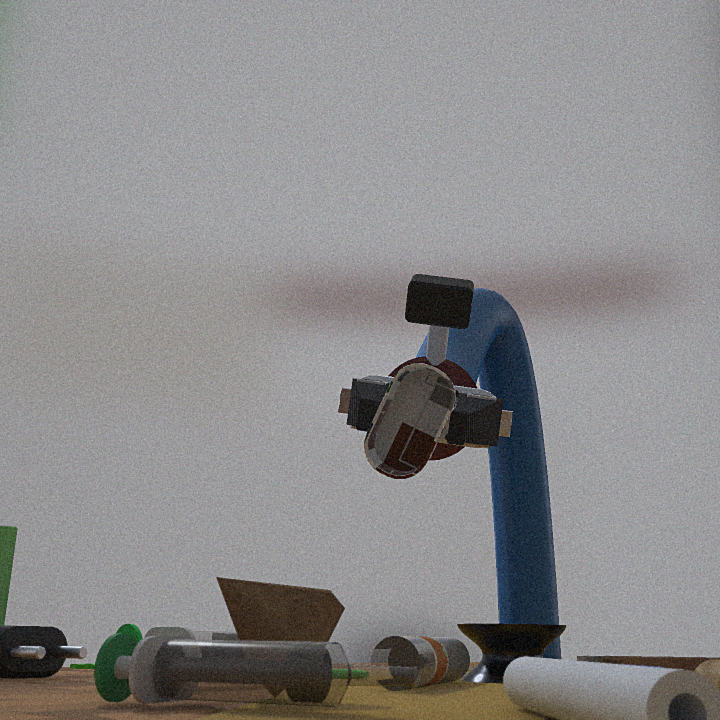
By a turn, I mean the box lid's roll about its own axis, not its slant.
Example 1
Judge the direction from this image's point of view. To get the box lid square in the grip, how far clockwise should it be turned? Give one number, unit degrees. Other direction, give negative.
-17
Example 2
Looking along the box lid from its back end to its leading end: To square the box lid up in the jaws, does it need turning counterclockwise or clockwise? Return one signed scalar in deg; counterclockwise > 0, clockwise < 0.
-17
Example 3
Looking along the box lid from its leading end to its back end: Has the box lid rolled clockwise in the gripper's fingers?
Yes
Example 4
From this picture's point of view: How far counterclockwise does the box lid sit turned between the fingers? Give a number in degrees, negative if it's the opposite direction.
-17
